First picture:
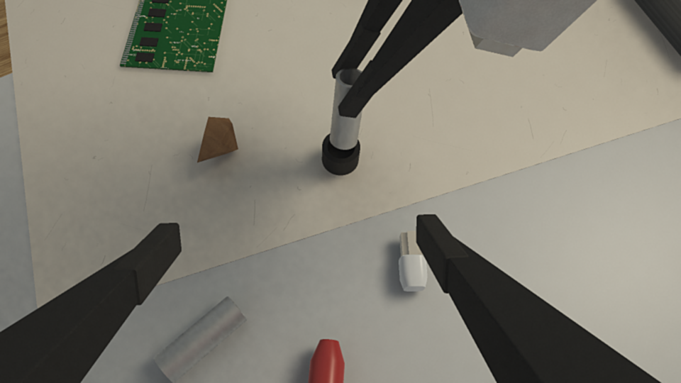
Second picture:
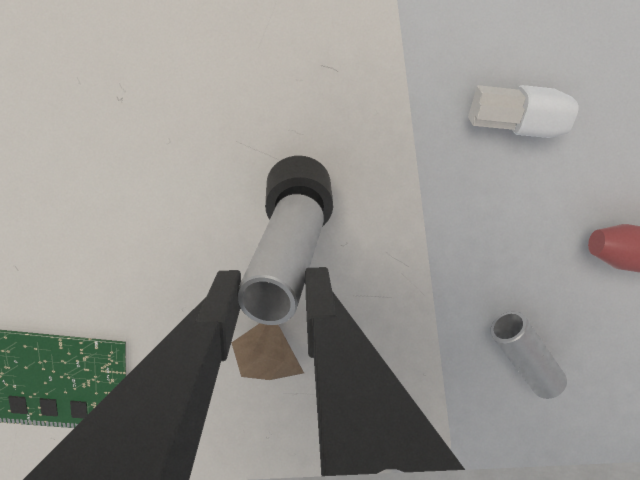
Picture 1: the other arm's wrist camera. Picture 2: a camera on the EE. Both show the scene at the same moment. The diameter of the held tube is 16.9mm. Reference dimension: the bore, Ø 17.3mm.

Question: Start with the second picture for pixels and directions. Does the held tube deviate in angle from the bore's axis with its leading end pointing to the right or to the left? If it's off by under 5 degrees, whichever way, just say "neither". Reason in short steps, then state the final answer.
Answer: Leading end at (299, 216)
30 mm back along its center line: (280, 265)
If it were straight, that would be at (300, 272)
The difference has a component of 20.2 px to the left
At about 3.38 px/mm, that's 20.2 / 3.38 = 6.0 mm
Its back end leans asin(6.0 / 30) = 12° that way, so its leading end points to the right
Answer: right
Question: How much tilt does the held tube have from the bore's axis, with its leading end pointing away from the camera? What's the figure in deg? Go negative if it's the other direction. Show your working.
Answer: Leading end at (299, 216)
30 mm back along its center line: (280, 265)
If it were straight, that would be at (300, 272)
The difference has a component of 6.2 px nearer to the camera
At about 2.63 px/mm, that's 6.2 / 2.63 = 2.4 mm
Its back end leans asin(2.4 / 30) = 5° that way, so its leading end points further from the camera
Answer: 5
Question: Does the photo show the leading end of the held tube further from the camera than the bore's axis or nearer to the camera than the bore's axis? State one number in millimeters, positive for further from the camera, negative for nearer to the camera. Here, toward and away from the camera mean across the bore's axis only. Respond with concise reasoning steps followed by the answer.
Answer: The second picture: leading end at (299, 216), bore at (299, 206)
The first picture: leading end at (343, 139), bore at (341, 146)
Let g be the gap along the axis, d the offset away from the second picture's camera, and s the offset to the right in the second picture
s ≈ -0.2 mm
In the second picture it looks 3.3 mm out along the axis: 0.54 g + 0.84 d = 3.3
In the first picture it looks 4.5 mm out along the axis: 0.52 g - 0.18 d - 0.84 s = 4.5
Solving: g = 7.9 mm, d = -1.2 mm
Answer: -1.2
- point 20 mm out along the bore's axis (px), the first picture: (342, 128)
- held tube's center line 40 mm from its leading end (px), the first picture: (350, 88)
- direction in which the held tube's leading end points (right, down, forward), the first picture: [-0.09, 0.62, 0.78]
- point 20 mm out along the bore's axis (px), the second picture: (300, 240)
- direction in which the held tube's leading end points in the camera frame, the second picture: [0.16, -0.51, 0.84]
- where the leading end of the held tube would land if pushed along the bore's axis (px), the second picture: (298, 204)
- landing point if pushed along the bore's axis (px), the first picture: (343, 146)
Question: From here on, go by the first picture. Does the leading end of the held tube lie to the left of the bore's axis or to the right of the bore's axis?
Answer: right
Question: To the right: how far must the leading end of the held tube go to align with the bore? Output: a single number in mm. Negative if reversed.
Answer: -1.1
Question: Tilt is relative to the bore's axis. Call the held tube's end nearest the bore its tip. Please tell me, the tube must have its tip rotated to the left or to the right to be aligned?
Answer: To the right.
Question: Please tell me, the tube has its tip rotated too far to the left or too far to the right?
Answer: Too far to the left.
